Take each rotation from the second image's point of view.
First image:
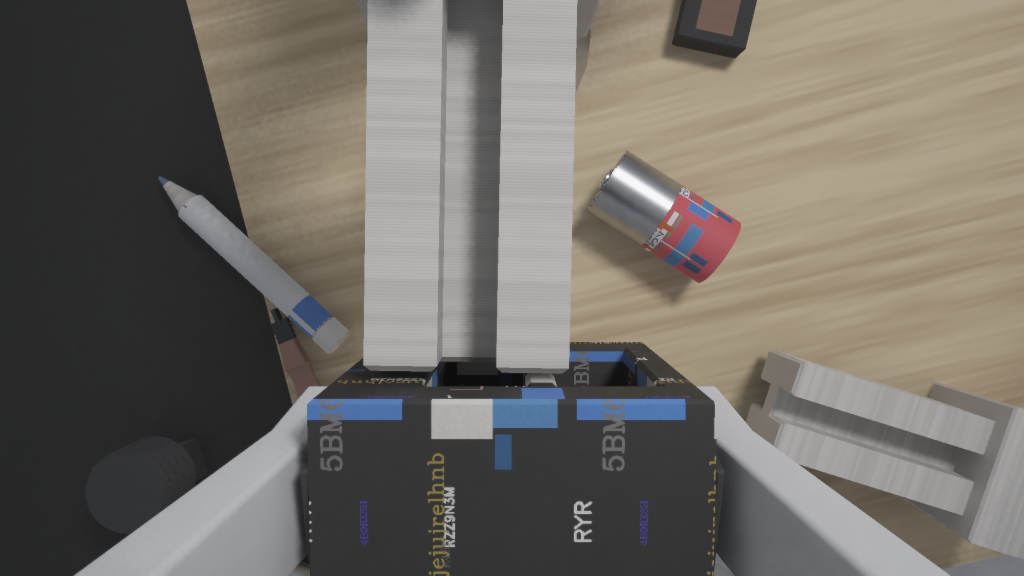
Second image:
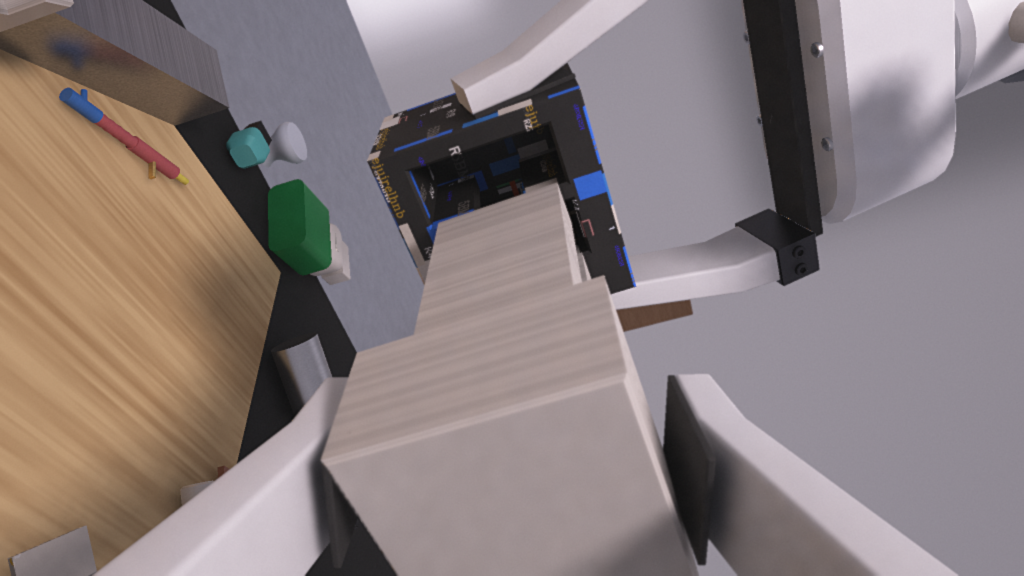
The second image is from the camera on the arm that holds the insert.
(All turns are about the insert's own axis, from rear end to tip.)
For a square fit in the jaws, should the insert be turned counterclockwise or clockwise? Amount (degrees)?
clockwise, 19 deg

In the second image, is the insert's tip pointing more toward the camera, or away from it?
away

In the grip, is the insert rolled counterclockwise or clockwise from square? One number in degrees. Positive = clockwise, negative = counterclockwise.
-19
